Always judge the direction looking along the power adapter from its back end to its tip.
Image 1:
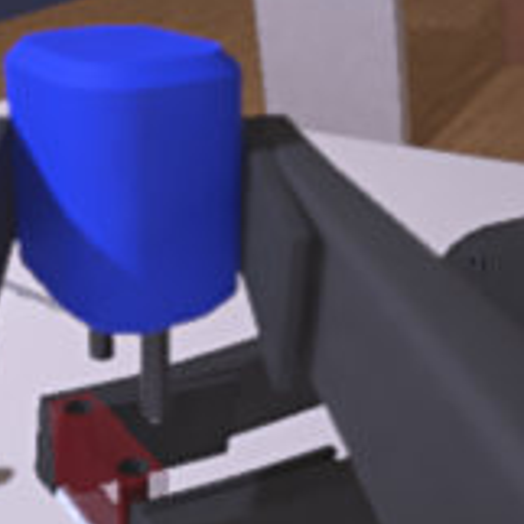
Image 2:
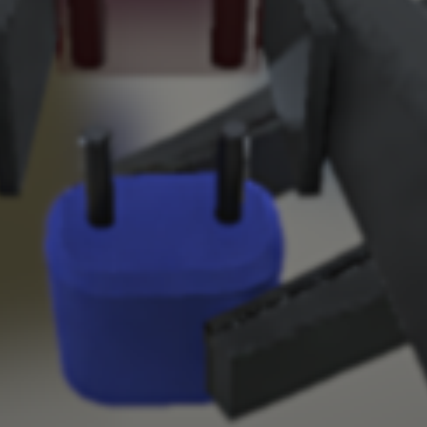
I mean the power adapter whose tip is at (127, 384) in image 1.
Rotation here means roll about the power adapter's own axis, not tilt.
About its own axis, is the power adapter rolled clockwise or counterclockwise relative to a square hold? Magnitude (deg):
26° counterclockwise
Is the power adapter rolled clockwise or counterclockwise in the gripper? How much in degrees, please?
26° counterclockwise
